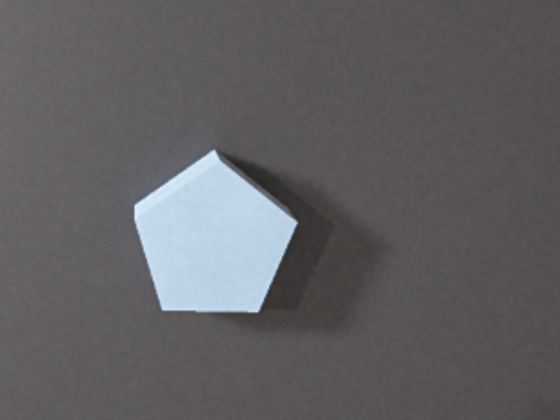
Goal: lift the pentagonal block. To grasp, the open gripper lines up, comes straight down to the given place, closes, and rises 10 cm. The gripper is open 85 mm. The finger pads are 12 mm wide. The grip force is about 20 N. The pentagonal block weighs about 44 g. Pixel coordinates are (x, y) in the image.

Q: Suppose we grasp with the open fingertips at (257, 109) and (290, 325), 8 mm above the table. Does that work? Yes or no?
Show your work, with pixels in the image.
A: Way in: clear.
The fingers overlap it by 14 mm from their tips.
They meet a corner or a slope.
That's too steep for friction to hold.
Answer: No
